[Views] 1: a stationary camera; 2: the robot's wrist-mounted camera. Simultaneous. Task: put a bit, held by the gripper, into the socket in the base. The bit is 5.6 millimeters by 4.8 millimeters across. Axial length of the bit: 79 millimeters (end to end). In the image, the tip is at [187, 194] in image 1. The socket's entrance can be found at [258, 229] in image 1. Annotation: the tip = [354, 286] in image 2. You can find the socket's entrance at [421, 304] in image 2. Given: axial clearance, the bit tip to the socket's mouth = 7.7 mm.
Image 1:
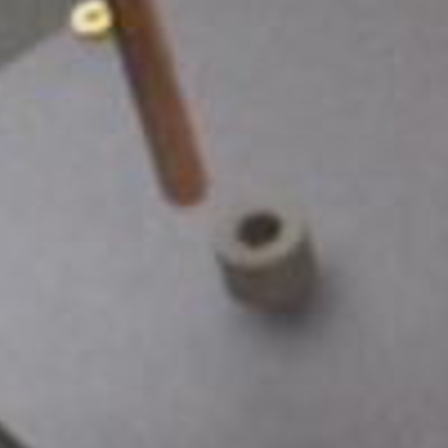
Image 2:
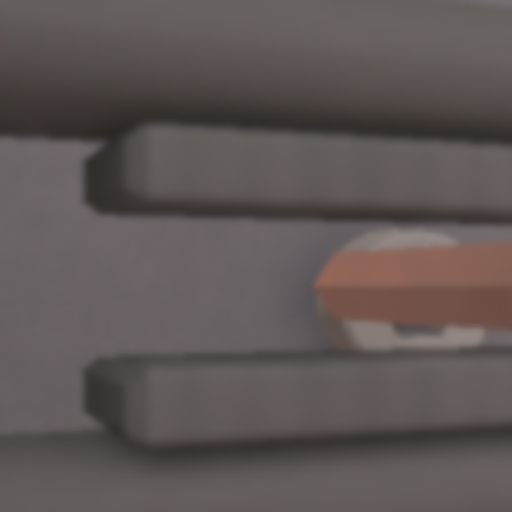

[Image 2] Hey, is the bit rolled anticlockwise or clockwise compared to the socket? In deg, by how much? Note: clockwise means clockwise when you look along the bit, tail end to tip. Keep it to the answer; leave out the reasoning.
0.0°

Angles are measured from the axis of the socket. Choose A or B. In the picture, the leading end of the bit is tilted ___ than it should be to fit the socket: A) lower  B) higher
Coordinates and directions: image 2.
A

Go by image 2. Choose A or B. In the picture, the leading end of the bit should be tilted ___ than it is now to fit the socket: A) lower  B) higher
B

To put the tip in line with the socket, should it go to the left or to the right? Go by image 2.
Right

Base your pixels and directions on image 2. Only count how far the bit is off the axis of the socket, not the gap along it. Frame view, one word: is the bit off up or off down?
up

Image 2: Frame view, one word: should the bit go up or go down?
down
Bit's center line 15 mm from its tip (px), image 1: [159, 102]
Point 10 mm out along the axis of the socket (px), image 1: [243, 172]
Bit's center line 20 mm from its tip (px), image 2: [440, 286]
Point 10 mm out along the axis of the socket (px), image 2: [462, 312]
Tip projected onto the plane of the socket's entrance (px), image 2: [327, 281]
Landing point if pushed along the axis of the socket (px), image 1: [200, 238]
